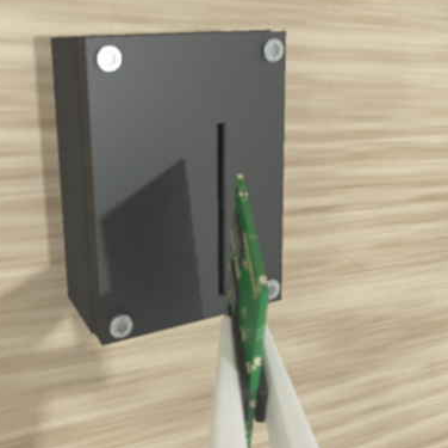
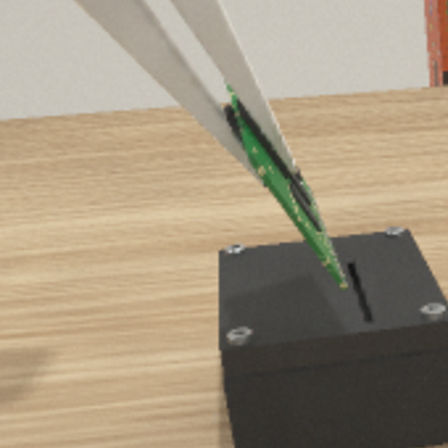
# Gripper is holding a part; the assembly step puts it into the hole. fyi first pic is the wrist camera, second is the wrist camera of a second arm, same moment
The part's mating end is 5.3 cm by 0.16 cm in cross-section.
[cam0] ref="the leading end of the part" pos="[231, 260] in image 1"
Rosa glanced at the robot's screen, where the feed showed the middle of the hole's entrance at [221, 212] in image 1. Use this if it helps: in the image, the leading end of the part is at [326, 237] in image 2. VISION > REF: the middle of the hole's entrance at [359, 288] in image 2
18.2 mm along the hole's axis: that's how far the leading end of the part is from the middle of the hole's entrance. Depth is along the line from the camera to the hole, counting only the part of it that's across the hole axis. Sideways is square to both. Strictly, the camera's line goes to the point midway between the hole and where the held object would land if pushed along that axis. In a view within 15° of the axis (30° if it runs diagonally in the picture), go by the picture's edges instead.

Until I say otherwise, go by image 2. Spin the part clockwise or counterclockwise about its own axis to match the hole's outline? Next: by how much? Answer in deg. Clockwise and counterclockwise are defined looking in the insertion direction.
Clockwise, 1°

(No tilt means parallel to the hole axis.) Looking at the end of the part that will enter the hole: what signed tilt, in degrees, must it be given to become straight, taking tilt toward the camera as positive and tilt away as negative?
18°

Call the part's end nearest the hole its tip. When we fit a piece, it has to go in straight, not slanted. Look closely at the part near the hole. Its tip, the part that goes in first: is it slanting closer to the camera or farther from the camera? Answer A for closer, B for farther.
B

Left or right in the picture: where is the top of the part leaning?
Left

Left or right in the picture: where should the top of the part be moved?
Right

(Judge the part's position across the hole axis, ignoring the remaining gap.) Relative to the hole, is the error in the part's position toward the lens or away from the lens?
Toward the lens

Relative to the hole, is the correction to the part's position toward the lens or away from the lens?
Away from the lens
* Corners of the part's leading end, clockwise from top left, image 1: [235, 175], [242, 175], [228, 333], [223, 333]
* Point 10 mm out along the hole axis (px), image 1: [239, 222]
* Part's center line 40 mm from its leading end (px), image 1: [250, 384]
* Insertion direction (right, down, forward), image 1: [-0.39, -0.17, 0.90]
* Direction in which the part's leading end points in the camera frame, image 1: [0.04, -0.44, 0.89]
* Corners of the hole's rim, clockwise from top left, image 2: [346, 261], [352, 260], [373, 320], [366, 321]
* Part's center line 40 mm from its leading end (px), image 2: [244, 121]
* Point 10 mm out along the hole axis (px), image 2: [355, 255]
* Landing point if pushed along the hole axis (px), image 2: [334, 300]
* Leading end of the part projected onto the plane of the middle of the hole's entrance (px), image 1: [199, 238]

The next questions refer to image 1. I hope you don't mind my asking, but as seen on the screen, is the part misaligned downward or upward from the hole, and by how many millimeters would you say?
Downward, 10.0 mm

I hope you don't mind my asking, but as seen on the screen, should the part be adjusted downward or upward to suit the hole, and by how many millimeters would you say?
Upward, 10.0 mm
